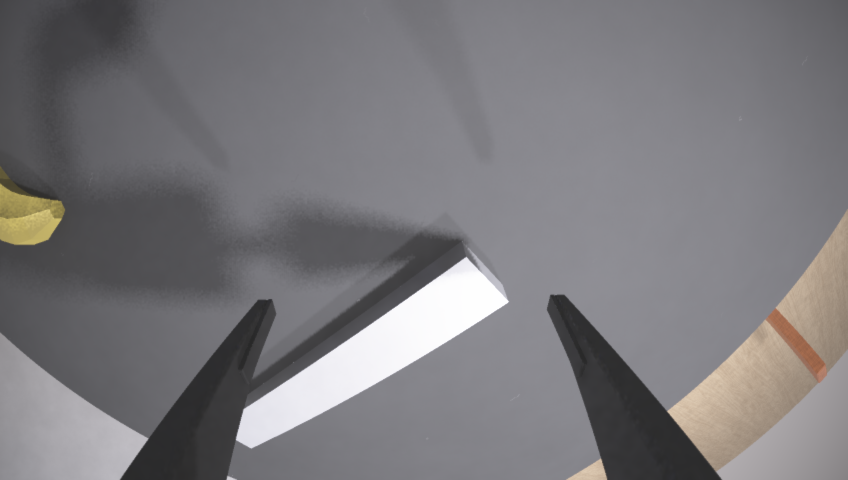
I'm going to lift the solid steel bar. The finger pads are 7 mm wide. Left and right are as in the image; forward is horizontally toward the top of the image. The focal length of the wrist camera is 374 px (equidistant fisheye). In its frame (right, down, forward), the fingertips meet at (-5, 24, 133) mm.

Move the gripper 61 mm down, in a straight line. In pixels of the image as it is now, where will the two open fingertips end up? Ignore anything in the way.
(309, 229) and (510, 227)

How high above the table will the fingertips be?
-20 mm

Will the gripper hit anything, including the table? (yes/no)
yes

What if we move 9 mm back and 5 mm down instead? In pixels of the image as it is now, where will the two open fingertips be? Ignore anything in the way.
(282, 317) and (539, 312)

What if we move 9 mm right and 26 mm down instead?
(311, 268) and (550, 264)

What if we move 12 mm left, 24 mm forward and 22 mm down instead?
(251, 222) and (511, 217)

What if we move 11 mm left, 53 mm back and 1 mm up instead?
(280, 393) and (501, 392)

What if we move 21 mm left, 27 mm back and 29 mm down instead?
(263, 310) and (475, 309)

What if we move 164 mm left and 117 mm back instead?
(118, 420) and (235, 447)
